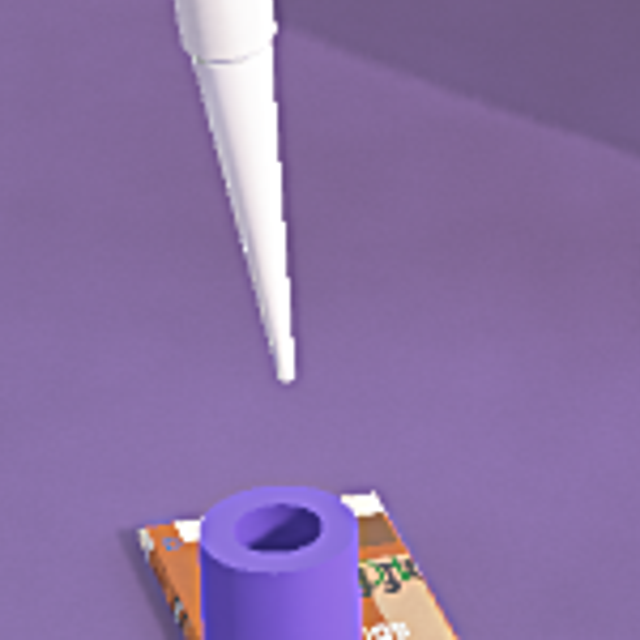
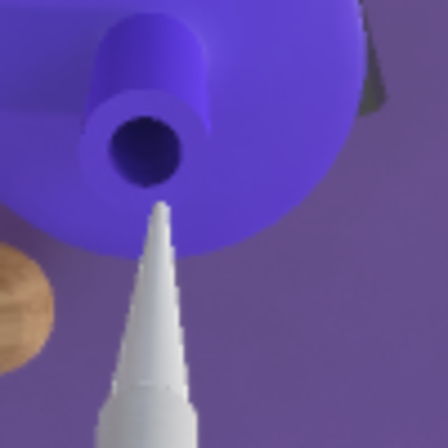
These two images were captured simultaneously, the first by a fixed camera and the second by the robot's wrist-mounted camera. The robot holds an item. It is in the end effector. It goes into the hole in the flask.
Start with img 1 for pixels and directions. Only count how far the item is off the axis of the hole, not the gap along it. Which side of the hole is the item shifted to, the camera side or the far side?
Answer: The camera side, 1.3 mm.

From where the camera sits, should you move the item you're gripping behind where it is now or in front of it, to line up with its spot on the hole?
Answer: Behind

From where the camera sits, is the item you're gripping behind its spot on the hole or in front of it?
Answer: In front

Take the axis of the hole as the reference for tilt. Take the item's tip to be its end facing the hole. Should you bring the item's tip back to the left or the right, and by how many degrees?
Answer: The left, 6°

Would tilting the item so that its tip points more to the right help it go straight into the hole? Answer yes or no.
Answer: no

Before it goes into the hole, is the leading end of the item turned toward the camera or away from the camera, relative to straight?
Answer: away

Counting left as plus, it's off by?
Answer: -1.1 mm

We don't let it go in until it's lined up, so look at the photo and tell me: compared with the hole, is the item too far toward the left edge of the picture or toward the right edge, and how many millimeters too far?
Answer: Toward the right edge, 1.1 mm

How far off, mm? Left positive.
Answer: -1.1 mm
